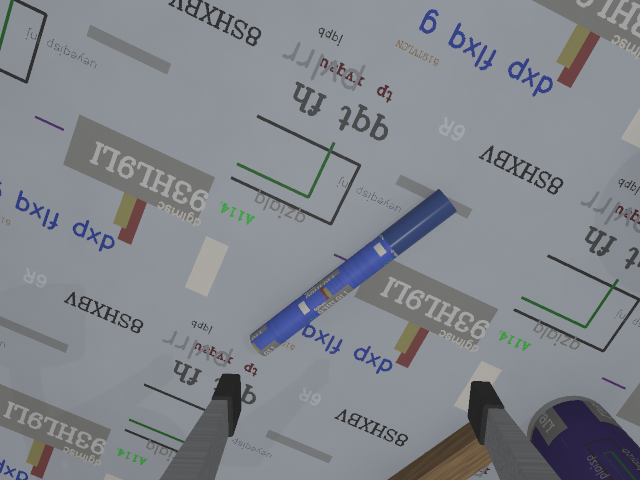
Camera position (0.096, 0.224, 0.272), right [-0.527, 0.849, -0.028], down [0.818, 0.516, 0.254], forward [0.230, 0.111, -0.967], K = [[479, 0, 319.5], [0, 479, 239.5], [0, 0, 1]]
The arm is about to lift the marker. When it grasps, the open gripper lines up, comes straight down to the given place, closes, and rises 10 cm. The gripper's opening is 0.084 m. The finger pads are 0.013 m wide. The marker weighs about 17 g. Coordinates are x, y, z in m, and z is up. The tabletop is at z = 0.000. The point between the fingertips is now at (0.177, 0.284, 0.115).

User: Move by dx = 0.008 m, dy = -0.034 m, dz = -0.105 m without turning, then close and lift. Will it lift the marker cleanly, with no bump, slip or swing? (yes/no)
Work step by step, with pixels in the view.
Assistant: Open fingertips: (217, 273) and (362, 276)
Their height above the table: 0.010 m
Way in: a finger hits the marker at (365, 267).
Answer: no
